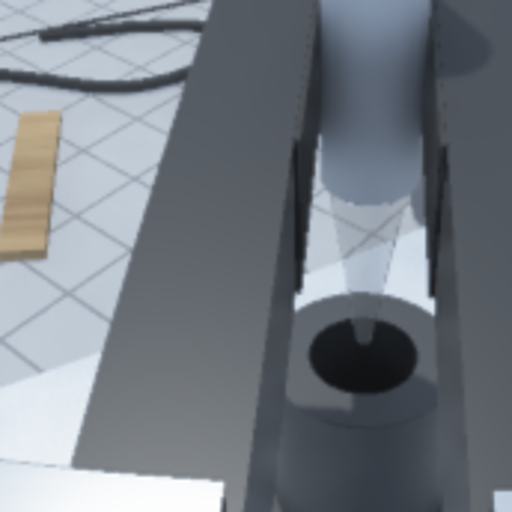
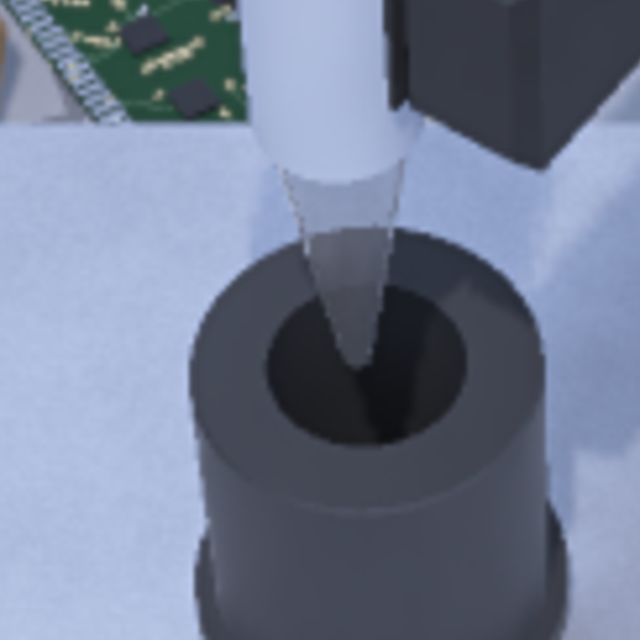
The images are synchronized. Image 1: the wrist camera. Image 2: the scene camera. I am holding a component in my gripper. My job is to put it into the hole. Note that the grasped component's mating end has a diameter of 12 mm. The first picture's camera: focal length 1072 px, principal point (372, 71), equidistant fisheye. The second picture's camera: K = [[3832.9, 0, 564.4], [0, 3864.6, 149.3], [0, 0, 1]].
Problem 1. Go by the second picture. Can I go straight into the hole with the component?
Yes. It's lined up and straight, so push it straight in.
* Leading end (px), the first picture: (363, 338)
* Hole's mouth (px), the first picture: (363, 354)
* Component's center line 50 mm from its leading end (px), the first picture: (373, 67)
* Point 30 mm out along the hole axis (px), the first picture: (368, 208)
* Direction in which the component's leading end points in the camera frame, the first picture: [-0.03, 0.86, 0.50]
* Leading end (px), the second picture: (356, 356)
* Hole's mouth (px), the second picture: (366, 364)
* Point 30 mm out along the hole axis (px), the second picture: (350, 142)
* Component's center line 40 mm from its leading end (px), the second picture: (333, 50)
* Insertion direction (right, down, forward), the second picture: [0.00, 0.64, 0.77]
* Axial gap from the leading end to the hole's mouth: 2.5 mm
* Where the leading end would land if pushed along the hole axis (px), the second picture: (358, 373)
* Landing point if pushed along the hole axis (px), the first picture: (363, 349)
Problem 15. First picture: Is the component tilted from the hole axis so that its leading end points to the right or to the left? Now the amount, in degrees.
0°
